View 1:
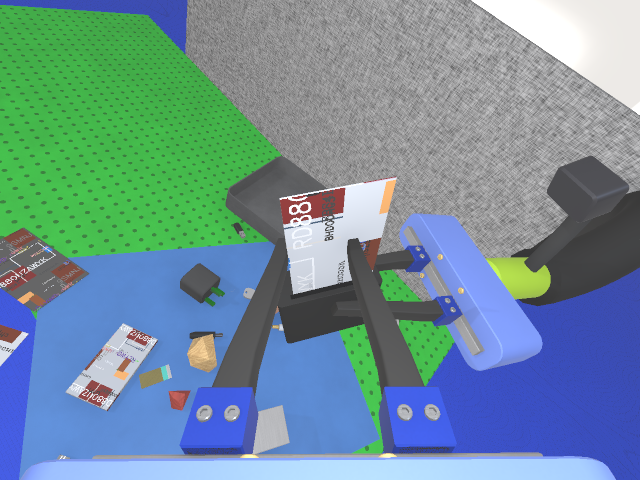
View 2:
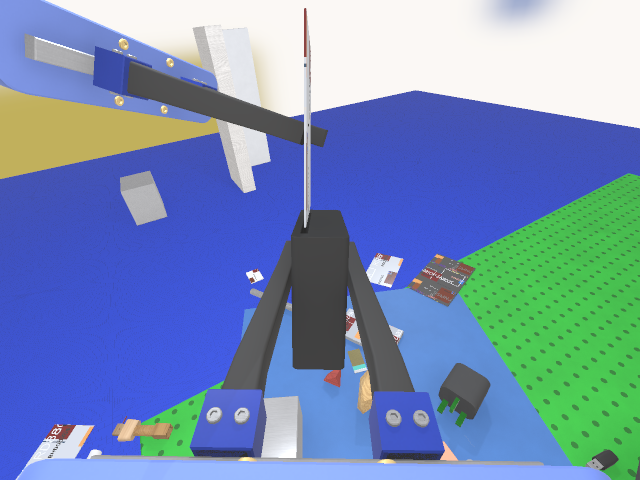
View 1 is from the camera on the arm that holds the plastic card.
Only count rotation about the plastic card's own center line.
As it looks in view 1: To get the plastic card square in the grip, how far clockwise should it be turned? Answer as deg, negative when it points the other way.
+15
